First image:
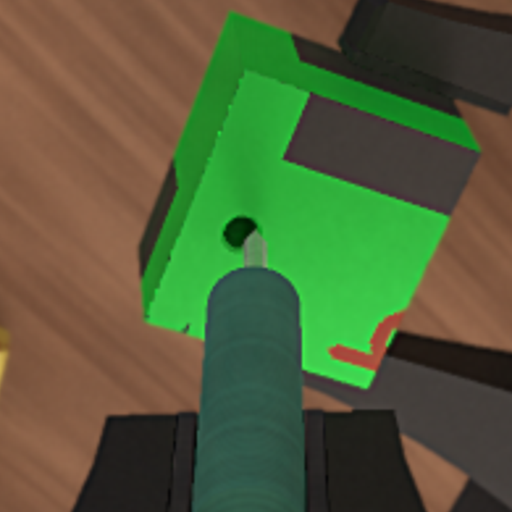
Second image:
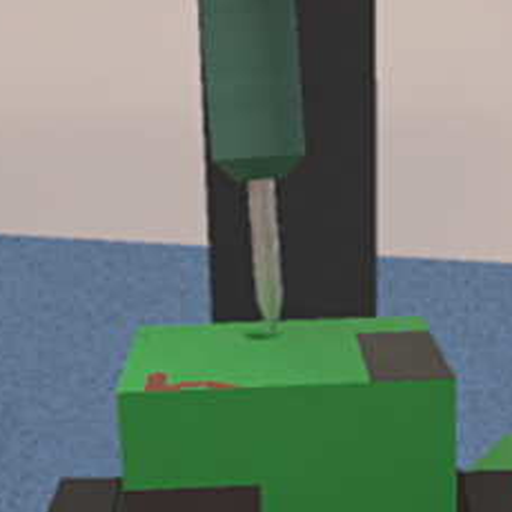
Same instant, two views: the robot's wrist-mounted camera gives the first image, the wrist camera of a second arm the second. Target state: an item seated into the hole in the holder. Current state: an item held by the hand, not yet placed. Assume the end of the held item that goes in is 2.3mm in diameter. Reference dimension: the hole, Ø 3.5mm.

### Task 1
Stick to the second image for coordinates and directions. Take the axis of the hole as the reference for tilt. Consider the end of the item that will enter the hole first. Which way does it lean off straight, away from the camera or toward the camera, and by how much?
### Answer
Toward the camera, 6°
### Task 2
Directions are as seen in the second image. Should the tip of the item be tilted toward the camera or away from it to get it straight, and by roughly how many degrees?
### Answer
Away from the camera, 6°
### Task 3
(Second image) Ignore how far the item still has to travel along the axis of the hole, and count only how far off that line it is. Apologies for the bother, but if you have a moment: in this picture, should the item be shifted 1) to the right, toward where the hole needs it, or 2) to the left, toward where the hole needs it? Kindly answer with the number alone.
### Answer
2
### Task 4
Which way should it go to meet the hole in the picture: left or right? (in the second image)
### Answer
Left
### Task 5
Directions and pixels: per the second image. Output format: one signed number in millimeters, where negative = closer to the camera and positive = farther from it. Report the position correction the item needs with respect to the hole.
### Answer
1
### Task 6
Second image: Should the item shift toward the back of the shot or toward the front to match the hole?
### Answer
Toward the back
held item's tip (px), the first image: (255, 231)
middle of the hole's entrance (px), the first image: (241, 234)
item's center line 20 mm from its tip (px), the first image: (253, 327)
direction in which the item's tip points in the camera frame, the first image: [-0.01, -0.54, 0.84]
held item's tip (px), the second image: (272, 335)
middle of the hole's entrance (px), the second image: (263, 334)
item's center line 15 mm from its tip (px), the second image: (259, 172)
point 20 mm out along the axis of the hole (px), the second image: (254, 117)
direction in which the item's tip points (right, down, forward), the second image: [0.07, 0.97, 0.24]
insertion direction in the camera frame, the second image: [0.03, 0.94, 0.34]
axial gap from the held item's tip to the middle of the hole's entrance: 0 mm
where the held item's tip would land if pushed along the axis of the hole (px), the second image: (272, 336)
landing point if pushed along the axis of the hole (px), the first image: (255, 230)
